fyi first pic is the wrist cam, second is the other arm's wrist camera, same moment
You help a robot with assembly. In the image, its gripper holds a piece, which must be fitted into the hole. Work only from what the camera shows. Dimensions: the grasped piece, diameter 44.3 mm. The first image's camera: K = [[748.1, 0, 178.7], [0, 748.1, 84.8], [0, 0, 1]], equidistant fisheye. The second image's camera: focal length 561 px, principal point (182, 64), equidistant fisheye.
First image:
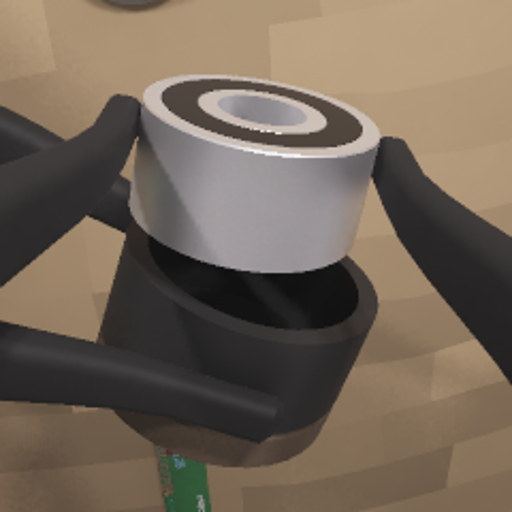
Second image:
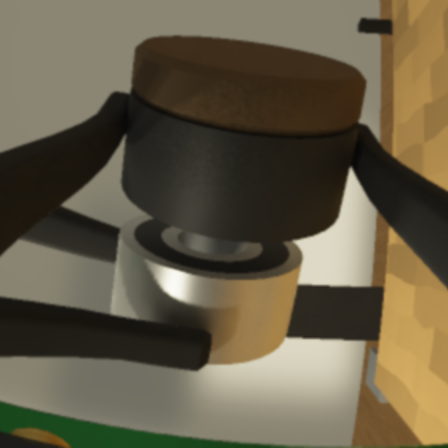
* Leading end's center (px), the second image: (212, 241)
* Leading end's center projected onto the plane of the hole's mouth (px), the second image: (218, 198)

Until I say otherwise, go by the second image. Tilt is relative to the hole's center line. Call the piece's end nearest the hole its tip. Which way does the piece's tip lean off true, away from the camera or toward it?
Away

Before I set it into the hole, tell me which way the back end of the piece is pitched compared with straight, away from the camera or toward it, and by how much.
Toward the camera by 7°
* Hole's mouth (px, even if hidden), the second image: (231, 190)
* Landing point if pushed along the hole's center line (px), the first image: (226, 263)
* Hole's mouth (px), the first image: (255, 263)
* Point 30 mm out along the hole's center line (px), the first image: (302, 130)
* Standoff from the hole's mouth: 0.011 m
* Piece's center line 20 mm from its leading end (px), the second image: (199, 313)
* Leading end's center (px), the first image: (243, 214)

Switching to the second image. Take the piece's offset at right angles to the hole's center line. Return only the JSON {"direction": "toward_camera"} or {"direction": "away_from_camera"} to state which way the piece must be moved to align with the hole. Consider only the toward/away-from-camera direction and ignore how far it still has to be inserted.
{"direction": "away_from_camera"}

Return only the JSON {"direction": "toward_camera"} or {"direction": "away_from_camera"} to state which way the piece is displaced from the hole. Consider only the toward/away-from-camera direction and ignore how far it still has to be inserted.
{"direction": "toward_camera"}
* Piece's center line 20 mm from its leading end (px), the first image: (261, 116)
